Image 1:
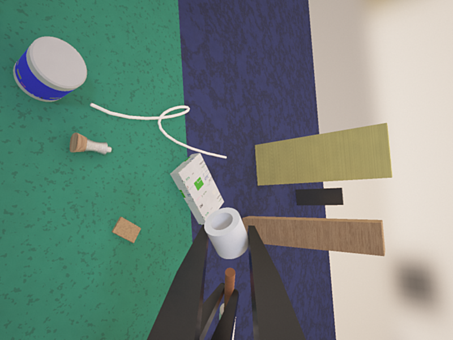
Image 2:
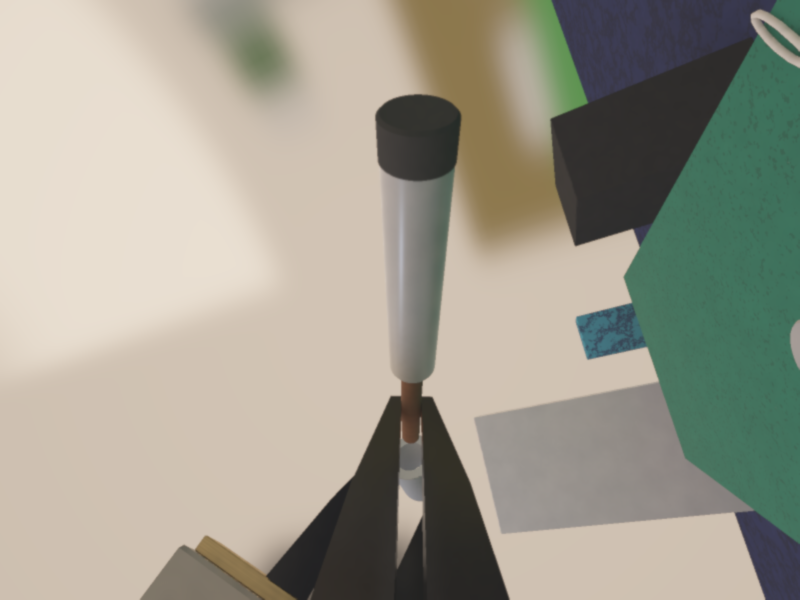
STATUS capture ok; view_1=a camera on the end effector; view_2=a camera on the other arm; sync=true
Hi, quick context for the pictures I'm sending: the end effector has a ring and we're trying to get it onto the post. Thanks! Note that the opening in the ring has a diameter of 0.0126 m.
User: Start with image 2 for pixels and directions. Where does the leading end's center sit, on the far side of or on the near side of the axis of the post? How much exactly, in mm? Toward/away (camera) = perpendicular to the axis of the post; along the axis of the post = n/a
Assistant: Far side, 1.7 mm

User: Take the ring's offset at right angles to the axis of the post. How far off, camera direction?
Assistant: 1.7 mm too far from the camera.

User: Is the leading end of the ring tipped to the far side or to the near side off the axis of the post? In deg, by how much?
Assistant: Far side, 8.6°

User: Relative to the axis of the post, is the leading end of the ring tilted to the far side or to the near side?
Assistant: Far side

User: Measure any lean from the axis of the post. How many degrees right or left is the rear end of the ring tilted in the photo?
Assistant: 17.5° right.

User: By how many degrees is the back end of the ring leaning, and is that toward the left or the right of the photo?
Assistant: 17.5°, toward the right.
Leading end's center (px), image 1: (232, 244)
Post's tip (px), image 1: (230, 272)
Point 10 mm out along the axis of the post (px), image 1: (230, 262)
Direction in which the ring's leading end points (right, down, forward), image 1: [0.31, 0.79, 0.54]
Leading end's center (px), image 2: (410, 456)
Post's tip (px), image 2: (410, 435)
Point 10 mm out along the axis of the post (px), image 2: (410, 445)
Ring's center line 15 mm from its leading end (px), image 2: (420, 473)
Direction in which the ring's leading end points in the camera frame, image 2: [-0.30, -0.72, -0.62]
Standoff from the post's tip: 25.5 mm
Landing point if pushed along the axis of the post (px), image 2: (411, 430)
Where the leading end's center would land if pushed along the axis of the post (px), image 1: (231, 270)

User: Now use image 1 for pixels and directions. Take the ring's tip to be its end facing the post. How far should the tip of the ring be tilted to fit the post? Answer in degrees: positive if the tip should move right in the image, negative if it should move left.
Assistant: -19.4°
